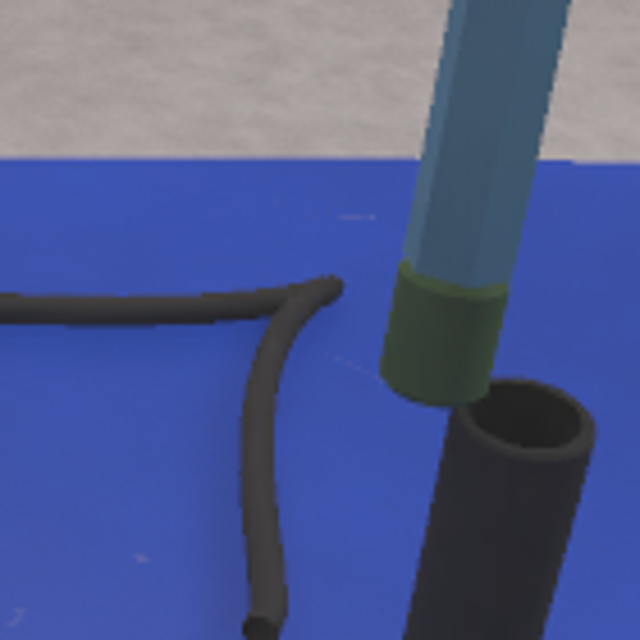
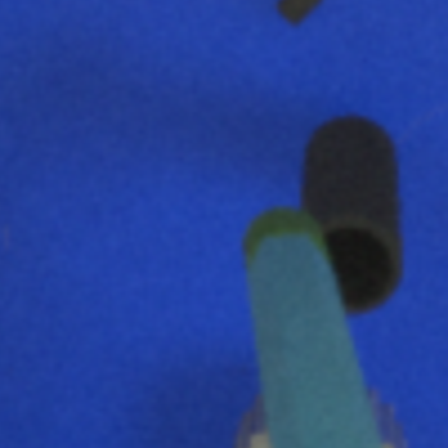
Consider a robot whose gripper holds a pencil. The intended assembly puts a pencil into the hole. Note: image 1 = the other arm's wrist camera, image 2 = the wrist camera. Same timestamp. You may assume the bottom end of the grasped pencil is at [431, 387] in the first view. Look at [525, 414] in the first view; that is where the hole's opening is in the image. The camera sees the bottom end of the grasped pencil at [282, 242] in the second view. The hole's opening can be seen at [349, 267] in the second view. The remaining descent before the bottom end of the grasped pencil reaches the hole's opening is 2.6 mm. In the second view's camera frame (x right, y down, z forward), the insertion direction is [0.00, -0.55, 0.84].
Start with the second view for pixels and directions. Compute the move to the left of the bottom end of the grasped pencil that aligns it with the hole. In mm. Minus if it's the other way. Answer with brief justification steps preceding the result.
Leading end at [282, 242], hole at [349, 267]
Gap along the axis ≈ 2.6 mm
Pushed straight in, it lands at [283, 235]
Its miss has a component of 67.8 px to the left
Scale that way ≈ 7.56 px/mm
Offset = 67.8 / 7.56 = 9.0 mm
So: -9.0

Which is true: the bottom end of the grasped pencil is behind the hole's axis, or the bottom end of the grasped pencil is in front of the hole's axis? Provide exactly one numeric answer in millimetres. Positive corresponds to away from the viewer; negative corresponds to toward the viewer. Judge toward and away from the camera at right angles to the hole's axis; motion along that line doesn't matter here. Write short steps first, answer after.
The second view: leading end at [282, 242], hole at [349, 267]
The first view: leading end at [431, 387], hole at [525, 414]
Let g be the gap along the axis, d the offset away from the second view's camera, and s the offset to the right in the second view
s ≈ -9.0 mm
In the second view it looks -3.2 mm out along the axis: 0.37 g + 0.93 d + 0.04 s = -3.2
In the first view it looks 0.5 mm out along the axis: 0.85 g - 0.38 d + 0.37 s = 0.5
Solving: g = 2.7 mm, d = -4.1 mm
So: -4.1

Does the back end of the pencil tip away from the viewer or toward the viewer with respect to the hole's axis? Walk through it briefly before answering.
Leading end at [282, 242]
50 mm back along its center line: [310, 374]
If it were straight, that would be at [265, 412]
The difference has a component of 38.1 px toward the viewer
At about 8.45 px/mm, that's 38.1 / 8.45 = 4.5 mm
Its back end leans asin(4.5 / 50) = 5° that way, so its leading end points away from the viewer
So: toward

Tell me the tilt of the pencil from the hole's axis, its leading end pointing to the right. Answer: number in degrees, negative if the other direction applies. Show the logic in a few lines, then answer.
Leading end at [282, 242]
50 mm back along its center line: [310, 374]
If it were straight, that would be at [265, 412]
The difference has a component of 43.4 px to the right
At about 9.42 px/mm, that's 43.4 / 9.42 = 4.6 mm
Its back end leans asin(4.6 / 50) = 5° that way, so its leading end points to the left
So: -5

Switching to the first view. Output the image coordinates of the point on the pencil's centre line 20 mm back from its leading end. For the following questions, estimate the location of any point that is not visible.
[472, 190]

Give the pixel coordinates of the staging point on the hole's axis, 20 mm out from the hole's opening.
[566, 233]

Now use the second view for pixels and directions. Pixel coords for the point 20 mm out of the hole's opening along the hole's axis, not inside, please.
[348, 327]

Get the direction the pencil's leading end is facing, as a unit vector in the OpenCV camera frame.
[-0.10, -0.47, 0.88]

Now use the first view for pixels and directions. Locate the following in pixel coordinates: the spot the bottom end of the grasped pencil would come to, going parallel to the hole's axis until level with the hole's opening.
[426, 410]
